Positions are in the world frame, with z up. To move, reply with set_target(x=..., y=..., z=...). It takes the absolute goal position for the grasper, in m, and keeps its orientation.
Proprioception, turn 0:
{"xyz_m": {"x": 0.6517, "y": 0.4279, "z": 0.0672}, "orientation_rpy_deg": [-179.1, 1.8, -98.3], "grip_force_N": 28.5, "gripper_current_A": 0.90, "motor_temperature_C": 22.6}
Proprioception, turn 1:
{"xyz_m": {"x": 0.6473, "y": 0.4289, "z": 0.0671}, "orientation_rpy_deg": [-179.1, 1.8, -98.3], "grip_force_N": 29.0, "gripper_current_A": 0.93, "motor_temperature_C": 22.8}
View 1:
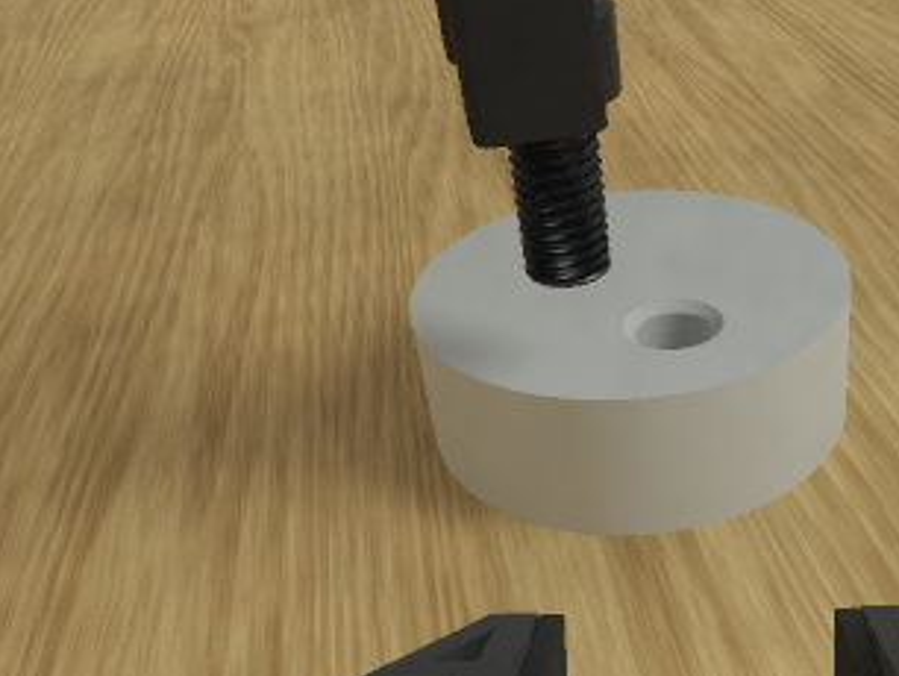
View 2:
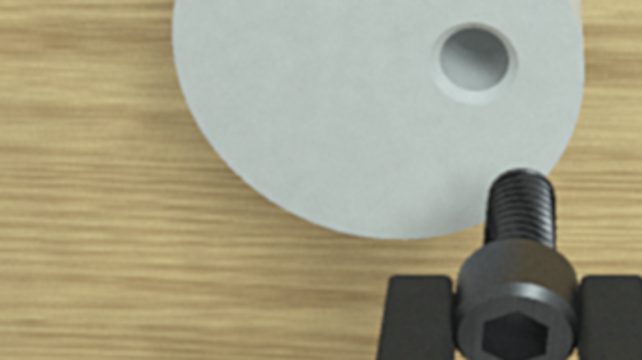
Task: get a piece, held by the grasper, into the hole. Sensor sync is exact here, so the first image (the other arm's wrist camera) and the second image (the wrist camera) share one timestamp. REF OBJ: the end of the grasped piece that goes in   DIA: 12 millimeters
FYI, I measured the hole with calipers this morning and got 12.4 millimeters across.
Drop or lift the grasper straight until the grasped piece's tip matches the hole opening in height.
set_target(x=0.6473, y=0.4289, z=0.0506)

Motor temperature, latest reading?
22.8 C

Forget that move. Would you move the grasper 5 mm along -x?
set_target(x=0.6423, y=0.4289, z=0.0671)
